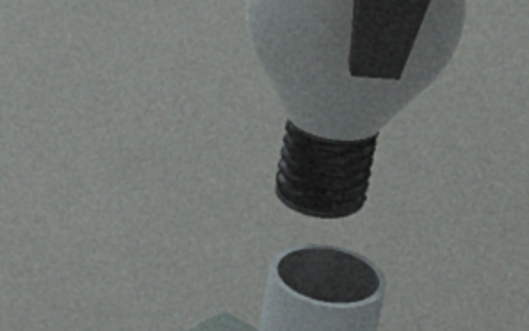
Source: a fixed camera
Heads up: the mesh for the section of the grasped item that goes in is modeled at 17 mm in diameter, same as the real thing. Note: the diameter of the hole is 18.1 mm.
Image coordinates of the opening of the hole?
[328, 275]
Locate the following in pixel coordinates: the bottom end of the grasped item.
[319, 197]
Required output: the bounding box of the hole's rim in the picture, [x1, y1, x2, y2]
[277, 247, 379, 303]
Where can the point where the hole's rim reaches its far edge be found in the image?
[332, 249]
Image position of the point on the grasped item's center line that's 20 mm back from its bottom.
[336, 102]
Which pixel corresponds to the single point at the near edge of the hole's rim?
[323, 301]
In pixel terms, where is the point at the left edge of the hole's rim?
[277, 265]
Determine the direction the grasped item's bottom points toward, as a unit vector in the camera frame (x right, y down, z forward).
[-0.02, 0.85, 0.53]
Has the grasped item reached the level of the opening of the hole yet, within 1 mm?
No
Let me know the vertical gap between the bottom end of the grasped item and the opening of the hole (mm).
6 mm
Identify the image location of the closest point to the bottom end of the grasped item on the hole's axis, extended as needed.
[333, 247]
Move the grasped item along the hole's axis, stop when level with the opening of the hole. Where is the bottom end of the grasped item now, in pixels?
[313, 224]
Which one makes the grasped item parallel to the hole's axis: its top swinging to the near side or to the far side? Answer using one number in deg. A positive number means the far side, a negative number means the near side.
0
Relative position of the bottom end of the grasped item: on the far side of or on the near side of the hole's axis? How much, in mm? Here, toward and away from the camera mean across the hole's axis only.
Far side, 17 mm
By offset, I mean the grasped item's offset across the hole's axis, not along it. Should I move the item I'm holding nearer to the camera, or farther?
I should move it nearer.
